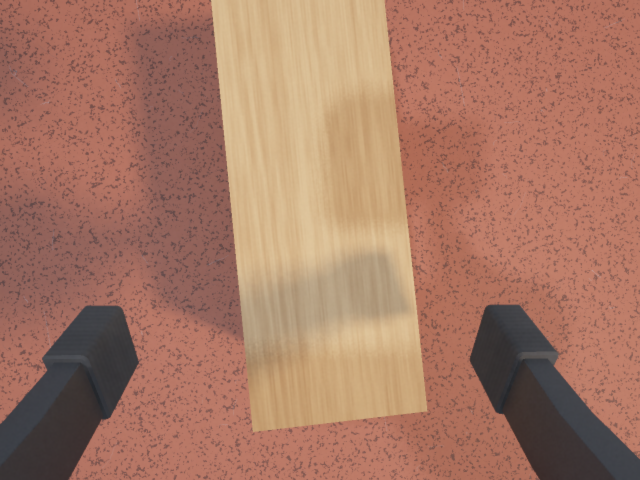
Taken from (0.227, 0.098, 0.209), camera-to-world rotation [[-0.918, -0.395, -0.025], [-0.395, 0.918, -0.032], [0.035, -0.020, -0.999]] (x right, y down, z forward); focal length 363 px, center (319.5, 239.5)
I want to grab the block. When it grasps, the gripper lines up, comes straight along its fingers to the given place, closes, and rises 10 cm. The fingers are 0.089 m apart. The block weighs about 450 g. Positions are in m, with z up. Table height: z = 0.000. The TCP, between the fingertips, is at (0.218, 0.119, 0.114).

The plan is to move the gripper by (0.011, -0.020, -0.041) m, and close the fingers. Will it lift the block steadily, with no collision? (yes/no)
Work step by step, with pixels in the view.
Open fingertips: (181, 246) and (419, 247)
Their height above the table: 0.073 m
Way in: clear.
The fingers overlap it by 0.021 m from their tips.
Width at the pads: 0.059 m
Once gripped, the pads press on it head-on.
Weight: about 450 g
Center of mass: (315, 213)
The pads can hold that.
Answer: yes
